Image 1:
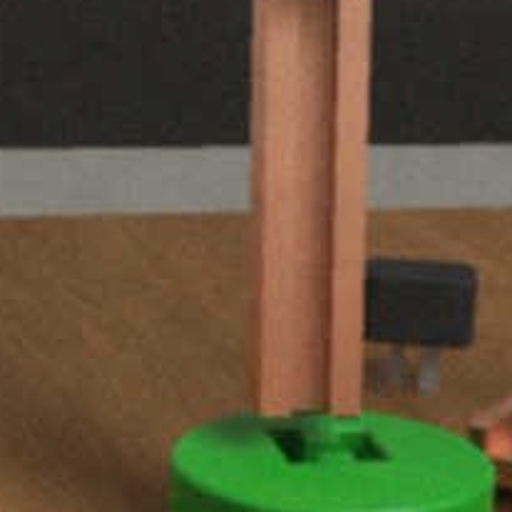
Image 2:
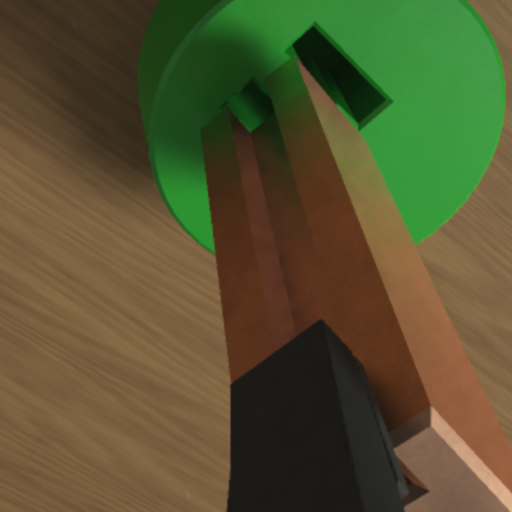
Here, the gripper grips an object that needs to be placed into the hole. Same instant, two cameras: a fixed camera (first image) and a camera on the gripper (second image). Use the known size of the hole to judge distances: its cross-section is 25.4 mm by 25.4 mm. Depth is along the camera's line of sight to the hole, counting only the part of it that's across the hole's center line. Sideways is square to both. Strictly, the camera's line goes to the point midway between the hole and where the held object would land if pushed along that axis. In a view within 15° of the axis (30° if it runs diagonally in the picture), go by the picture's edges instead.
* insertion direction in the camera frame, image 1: [-0.05, 0.98, 0.20]
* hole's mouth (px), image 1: [328, 444]
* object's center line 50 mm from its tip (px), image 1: [306, 214]
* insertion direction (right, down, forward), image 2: [-0.07, -0.53, 0.84]
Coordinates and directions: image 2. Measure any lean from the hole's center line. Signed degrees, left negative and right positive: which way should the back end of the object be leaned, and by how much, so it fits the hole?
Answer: +2°
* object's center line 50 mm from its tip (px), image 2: [315, 245]
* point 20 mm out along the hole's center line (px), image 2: [327, 147]
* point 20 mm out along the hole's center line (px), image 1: [332, 368]
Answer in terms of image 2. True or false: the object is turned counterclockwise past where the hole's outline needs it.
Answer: False
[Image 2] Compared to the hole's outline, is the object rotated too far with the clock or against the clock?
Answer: with
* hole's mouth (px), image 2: [306, 104]
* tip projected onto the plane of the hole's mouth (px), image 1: [300, 441]
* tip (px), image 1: [301, 411]
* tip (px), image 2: [282, 132]
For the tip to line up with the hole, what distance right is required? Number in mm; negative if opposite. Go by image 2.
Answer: 7.2
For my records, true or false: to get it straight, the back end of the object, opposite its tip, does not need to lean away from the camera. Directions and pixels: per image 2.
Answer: False
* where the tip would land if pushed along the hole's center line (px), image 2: [275, 115]
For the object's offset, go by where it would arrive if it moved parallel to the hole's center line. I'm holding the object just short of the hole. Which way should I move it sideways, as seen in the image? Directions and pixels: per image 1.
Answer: Right.
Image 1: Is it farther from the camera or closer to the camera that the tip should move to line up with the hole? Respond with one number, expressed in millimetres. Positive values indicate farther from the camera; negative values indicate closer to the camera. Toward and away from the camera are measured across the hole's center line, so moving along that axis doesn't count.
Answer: -1.3
